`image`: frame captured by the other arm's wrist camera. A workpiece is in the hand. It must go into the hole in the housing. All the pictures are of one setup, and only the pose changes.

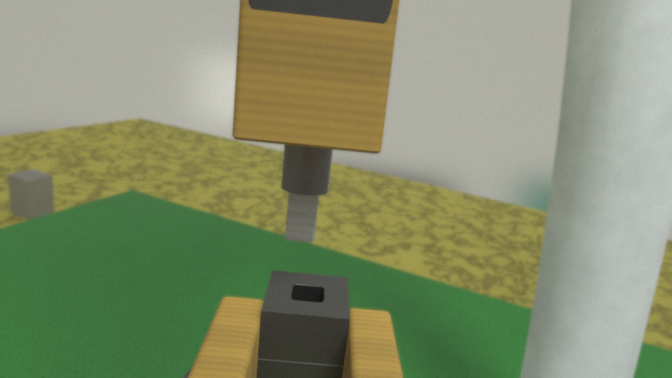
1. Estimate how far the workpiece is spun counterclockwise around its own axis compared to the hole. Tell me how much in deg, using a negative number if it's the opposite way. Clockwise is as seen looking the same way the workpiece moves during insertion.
0

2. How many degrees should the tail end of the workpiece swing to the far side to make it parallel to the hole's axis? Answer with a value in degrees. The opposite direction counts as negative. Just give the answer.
0

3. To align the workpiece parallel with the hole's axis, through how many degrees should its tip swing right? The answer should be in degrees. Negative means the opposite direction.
0

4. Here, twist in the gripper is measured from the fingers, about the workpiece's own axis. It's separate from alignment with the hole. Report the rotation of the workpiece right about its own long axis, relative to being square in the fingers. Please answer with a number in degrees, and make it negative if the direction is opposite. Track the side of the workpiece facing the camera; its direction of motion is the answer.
0

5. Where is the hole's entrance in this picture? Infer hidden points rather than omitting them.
(308, 292)

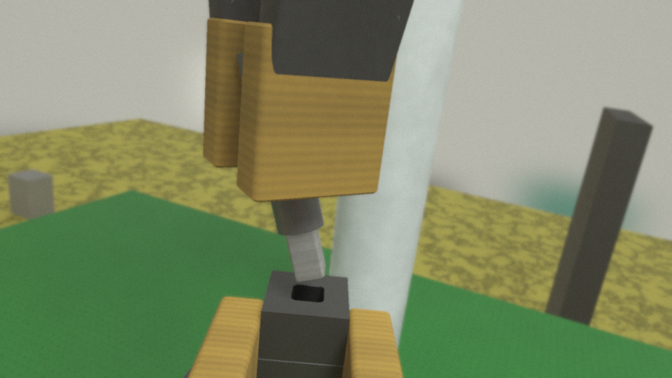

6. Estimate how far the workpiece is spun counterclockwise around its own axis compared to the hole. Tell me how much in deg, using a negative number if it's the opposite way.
-1

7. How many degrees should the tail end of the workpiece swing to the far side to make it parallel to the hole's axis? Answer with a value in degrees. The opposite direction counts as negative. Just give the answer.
-3

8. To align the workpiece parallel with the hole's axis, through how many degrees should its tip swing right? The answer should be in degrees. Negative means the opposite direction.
-17

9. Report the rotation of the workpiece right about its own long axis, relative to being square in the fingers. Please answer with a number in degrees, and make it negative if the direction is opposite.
-30

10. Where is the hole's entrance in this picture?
(308, 292)

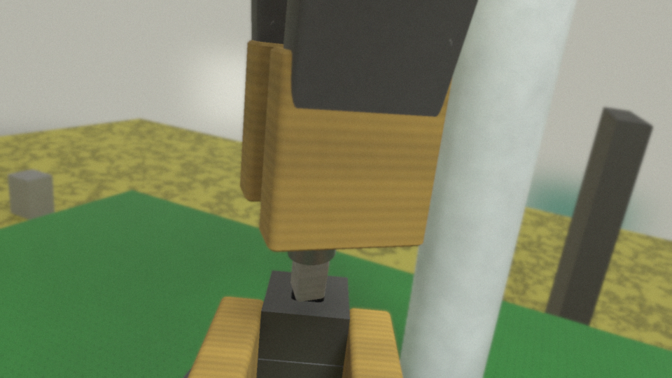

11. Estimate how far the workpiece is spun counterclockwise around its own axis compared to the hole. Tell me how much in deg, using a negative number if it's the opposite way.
+19

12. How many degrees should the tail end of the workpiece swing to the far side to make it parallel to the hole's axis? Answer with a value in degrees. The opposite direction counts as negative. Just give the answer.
+15

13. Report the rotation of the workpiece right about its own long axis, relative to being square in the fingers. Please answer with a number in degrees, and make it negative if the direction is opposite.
0

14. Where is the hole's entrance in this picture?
(308, 292)

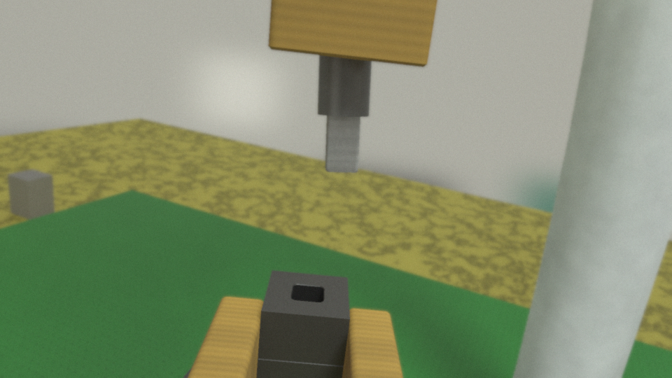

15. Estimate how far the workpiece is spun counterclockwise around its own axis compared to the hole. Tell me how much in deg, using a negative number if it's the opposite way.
+2

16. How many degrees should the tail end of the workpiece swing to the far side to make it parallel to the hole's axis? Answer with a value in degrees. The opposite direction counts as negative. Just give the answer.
-5

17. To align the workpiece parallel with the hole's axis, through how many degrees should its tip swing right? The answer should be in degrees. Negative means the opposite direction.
-4

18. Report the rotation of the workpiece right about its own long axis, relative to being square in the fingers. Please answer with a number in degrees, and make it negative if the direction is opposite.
+2

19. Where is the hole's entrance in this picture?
(308, 292)

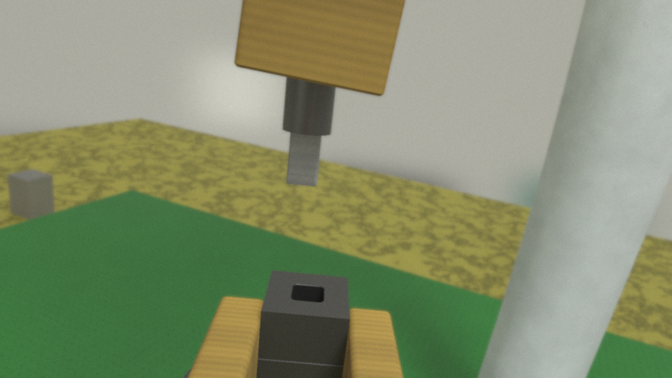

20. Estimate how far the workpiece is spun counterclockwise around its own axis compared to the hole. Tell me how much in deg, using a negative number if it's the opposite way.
0

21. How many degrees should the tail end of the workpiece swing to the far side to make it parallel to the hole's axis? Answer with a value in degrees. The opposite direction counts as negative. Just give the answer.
0

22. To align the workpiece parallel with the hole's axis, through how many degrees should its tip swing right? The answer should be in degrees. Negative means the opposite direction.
0

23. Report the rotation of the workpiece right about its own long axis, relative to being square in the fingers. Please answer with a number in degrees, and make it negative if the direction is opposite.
0

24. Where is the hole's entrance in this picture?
(308, 292)

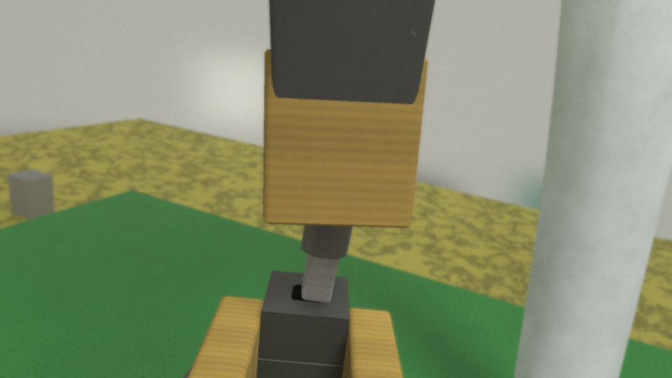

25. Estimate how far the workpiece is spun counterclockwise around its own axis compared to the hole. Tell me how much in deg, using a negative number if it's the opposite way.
+3

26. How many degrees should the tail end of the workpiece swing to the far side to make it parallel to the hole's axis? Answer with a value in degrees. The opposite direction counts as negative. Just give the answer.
+2

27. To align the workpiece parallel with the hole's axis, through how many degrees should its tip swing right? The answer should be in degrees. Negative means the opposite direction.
+4

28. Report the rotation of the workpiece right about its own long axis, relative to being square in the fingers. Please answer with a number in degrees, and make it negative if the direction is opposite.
0

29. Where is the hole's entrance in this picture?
(308, 292)
